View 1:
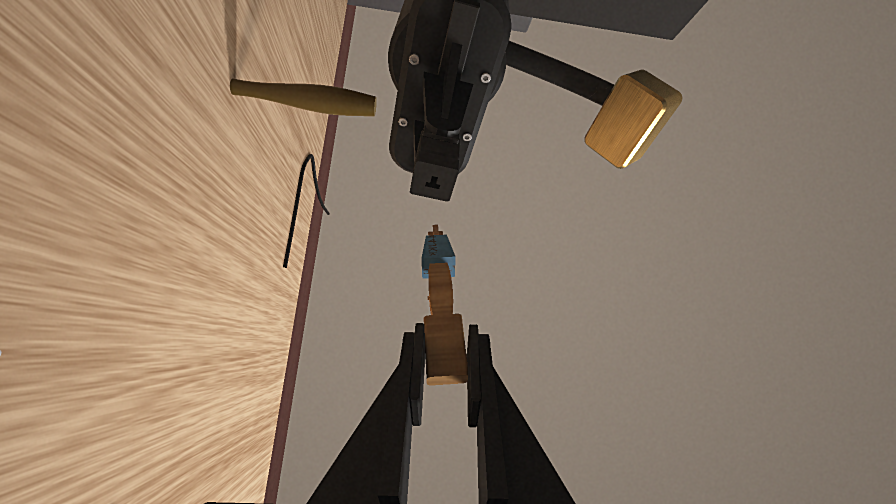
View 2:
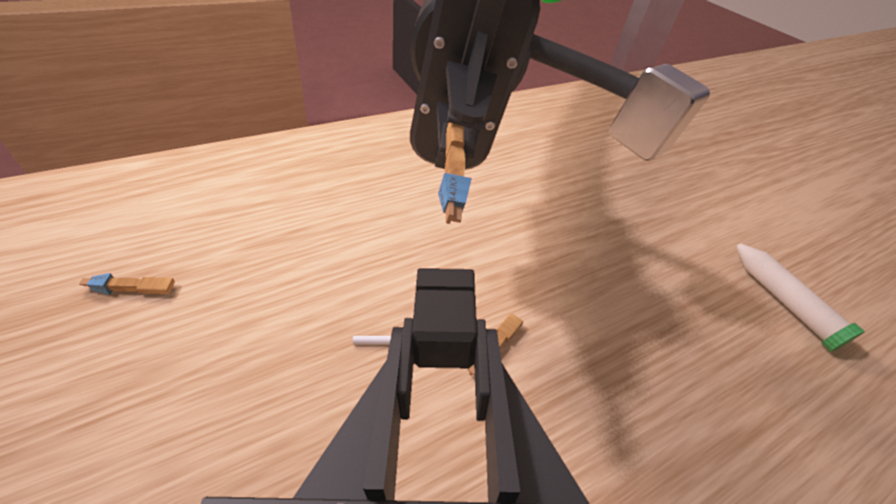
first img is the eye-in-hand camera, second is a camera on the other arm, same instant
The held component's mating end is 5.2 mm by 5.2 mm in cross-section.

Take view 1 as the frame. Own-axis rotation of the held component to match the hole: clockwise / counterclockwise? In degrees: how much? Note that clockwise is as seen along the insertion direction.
12° clockwise
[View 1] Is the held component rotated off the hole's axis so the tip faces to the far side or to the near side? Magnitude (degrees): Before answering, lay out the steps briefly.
If it were straight, the held component would be seen about 45° from end-on
It's seen about 46° from end-on
Its back end leans 46 - 45 = 1° to the far side, so its tip points to the near side
=> 1° to the near side
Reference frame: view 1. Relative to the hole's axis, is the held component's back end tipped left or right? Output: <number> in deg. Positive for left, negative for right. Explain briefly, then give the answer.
Tip at (435, 229)
50 mm back along its center line: (446, 359)
If it were straight, that would be at (422, 357)
The difference has a component of 23.7 px right
At about 3.61 px/mm, that's 23.7 / 3.61 = 6.6 mm
Its back end leans asin(6.6 / 50) = 8° that way, so its tip points left
=> -8
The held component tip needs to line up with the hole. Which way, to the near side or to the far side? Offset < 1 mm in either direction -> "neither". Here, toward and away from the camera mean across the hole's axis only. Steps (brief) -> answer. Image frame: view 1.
View 1: tip at (435, 229), hole at (433, 182)
View 2: tip at (454, 220), hole at (445, 287)
Let g be the gap along the axis, d the offset away from view 1's camera, and s the offset to the right in view 1
s ≈ 2.6 mm
In view 1 it looks 16.4 mm out along the axis: 0.63 g + 0.78 d - 0.01 s = 16.4
In view 2 it looks 2.6 mm across the axis (right is positive): -0.99 d + 0.13 s = 2.6
Solving: g = 28.9 mm, d = -2.3 mm
=> far side
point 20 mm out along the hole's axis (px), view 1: (429, 216)
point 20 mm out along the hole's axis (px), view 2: (446, 242)
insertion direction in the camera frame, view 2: [-0.02, 0.71, -0.71]
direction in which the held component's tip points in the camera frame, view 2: [-0.02, 0.79, -0.61]
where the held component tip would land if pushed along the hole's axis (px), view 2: (454, 282)
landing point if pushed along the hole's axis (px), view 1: (440, 178)
